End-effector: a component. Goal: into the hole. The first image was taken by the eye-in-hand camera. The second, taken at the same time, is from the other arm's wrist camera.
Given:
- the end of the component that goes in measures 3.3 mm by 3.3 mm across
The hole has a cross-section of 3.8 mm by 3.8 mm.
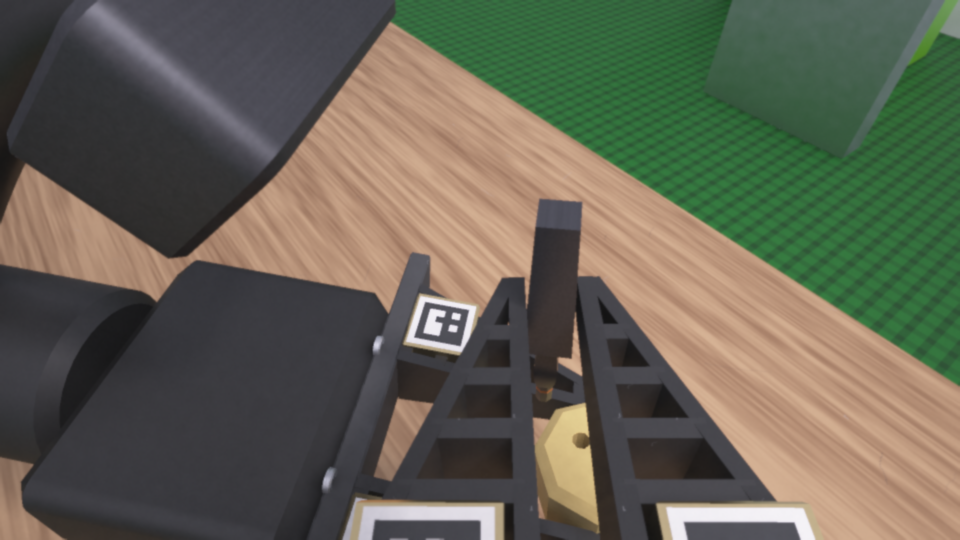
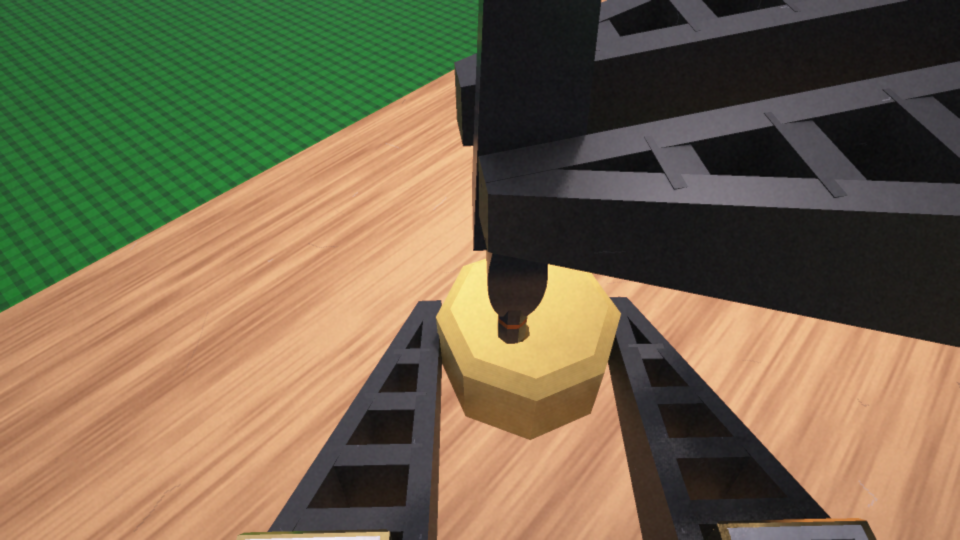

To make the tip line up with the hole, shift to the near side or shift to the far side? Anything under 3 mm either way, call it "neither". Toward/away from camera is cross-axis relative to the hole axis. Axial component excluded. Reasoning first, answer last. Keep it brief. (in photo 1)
Photo 1: tip at (543, 394), hole at (581, 440)
Photo 2: tip at (511, 332), hole at (516, 331)
Let g be the gap along the axis, d the offset away from photo 1's camera, and s the offset to the right in photo 1
s ≈ -9.1 mm
In photo 1 it looks 7.1 mm out along the axis: 0.47 g + 0.88 d + 0.06 s = 7.1
In photo 2 it looks -0.2 mm out along the axis: 0.55 g - 0.06 d + 0.83 s = -0.2
Solving: g = 13.5 mm, d = 1.5 mm
=> neither
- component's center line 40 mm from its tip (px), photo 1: (555, 259)
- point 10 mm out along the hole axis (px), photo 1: (585, 417)
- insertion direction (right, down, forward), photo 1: [0.04, 0.71, 0.70]
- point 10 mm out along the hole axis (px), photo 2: (519, 290)
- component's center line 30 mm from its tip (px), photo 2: (526, 126)
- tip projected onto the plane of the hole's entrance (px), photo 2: (507, 386)
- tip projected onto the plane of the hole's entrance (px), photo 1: (541, 427)

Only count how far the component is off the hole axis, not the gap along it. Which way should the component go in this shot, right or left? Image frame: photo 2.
It should go right.

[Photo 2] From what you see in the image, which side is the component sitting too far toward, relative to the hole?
The left
